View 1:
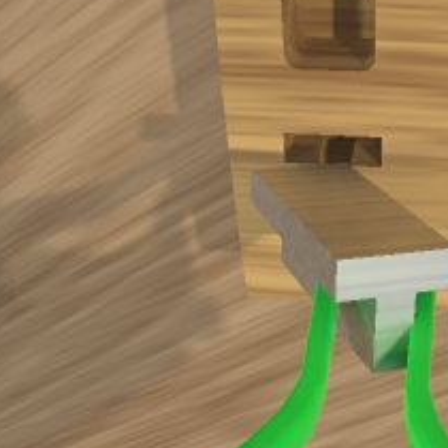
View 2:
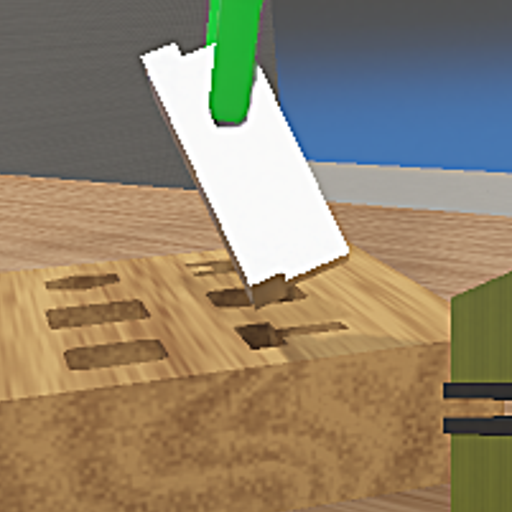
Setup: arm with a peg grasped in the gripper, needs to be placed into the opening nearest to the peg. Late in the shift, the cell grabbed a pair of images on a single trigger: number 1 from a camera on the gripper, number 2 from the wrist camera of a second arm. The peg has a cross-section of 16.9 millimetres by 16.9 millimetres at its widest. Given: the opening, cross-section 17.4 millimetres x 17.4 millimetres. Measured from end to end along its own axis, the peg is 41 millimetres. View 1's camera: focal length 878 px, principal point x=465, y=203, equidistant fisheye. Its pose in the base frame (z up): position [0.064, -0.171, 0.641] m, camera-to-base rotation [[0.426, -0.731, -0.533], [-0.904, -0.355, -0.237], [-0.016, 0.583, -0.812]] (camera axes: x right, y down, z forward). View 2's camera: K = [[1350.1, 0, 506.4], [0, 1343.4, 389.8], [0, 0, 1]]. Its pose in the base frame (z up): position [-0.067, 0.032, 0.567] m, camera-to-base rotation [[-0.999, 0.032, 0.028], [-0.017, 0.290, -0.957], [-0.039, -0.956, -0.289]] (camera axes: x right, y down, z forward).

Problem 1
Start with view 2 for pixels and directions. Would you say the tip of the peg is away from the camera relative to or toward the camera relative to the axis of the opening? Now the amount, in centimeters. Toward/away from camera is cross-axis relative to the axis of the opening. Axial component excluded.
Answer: Toward, 0.5 cm
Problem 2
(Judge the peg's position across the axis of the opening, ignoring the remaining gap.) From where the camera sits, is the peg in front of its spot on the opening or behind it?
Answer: in front
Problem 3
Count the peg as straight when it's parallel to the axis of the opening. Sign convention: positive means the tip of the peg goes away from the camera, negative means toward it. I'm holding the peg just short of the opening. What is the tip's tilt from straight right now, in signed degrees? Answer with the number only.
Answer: -26
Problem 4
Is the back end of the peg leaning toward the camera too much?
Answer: No
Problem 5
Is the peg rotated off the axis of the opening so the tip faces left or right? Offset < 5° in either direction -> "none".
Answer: Right
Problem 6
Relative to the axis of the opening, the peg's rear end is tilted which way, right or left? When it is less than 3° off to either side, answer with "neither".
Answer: Left
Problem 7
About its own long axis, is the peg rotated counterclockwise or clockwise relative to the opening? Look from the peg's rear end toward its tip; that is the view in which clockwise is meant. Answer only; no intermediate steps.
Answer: Clockwise
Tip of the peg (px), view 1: x=298, y=213
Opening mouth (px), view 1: x=333, y=177
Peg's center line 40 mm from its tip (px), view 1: x=392, y=311
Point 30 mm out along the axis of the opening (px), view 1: x=307, y=288
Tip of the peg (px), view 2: x=301, y=277
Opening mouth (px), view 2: x=293, y=331
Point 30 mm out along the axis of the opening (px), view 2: x=278, y=151
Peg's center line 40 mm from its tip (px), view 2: x=198, y=63
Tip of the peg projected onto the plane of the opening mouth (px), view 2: x=306, y=337
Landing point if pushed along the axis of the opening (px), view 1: x=307, y=180
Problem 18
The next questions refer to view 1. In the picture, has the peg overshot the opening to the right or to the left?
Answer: It has overshot to the left.
